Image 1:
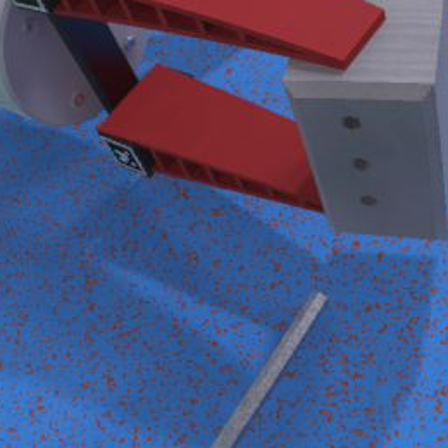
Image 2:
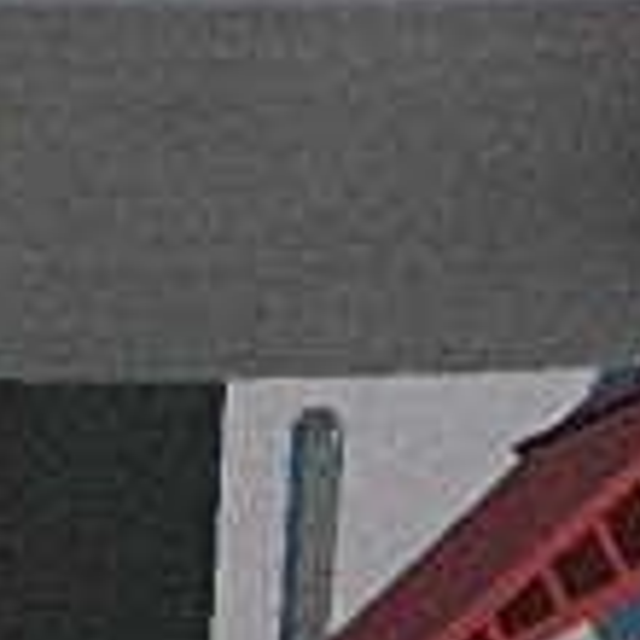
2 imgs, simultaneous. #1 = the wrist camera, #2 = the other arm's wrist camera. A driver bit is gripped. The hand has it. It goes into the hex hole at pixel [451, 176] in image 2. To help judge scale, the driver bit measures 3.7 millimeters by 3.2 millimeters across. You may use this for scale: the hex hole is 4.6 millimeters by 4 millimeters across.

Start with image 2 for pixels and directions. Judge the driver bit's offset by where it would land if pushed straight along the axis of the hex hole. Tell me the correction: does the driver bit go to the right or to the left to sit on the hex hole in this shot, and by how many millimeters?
To the right, 5.1 millimeters
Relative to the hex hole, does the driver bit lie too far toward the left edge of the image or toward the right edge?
It lies too far toward the left edge.
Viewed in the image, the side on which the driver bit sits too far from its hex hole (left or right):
Left
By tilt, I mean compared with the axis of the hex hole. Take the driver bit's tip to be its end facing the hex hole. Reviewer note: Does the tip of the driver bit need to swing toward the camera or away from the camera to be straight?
The tip needs to swing 18° toward the camera.
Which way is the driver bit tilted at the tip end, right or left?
Left
